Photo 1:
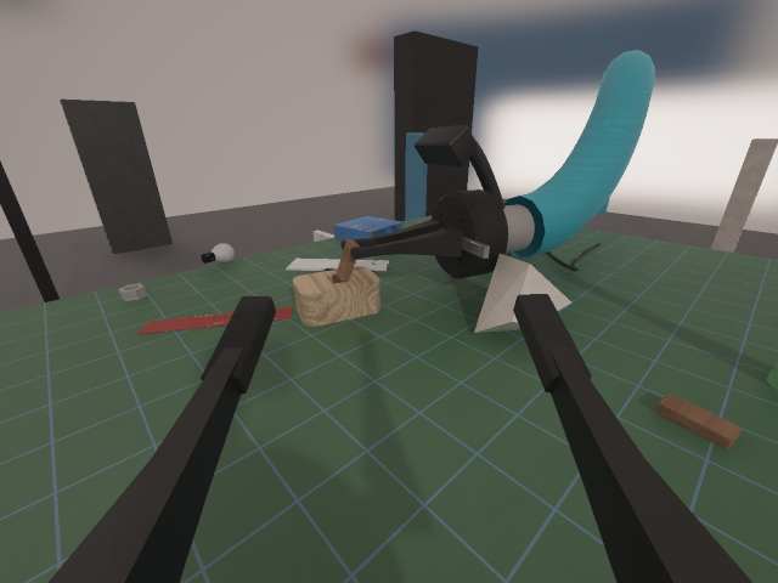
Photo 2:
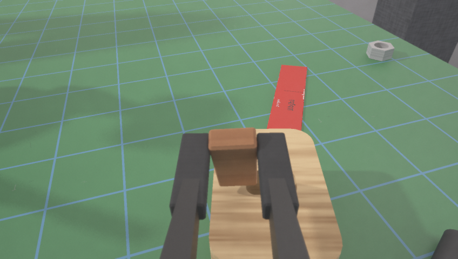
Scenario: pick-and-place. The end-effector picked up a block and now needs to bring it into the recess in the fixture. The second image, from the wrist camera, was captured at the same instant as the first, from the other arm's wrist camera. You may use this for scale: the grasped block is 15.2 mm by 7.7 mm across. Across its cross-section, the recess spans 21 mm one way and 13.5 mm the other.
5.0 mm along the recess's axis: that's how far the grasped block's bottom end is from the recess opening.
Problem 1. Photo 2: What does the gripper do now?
Swing the block's top 20° further from the camera, pivoting on its tip. Move the block 13.6 mm to the right and 3.0 mm further from the camera. Then guide it straight in.
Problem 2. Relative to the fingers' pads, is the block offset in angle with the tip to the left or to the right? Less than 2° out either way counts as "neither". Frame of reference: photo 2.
Right
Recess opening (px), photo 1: (335, 278)
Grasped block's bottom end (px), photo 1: (342, 278)
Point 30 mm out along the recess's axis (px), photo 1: (333, 246)
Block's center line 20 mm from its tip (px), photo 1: (348, 256)
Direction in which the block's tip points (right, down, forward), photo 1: [-0.32, 0.90, 0.29]
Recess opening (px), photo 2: (270, 182)
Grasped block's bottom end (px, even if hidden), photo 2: (237, 177)
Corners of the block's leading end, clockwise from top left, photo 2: (221, 171), (254, 170), (254, 183), (221, 185)
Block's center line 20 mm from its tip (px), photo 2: (234, 155)
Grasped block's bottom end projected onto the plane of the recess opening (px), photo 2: (237, 186)
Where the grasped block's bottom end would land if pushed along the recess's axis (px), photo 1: (342, 283)
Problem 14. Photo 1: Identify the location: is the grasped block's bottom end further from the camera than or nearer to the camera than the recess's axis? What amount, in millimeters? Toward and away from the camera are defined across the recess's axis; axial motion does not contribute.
12.8 mm nearer
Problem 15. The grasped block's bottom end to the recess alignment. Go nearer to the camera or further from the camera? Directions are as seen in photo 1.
Further
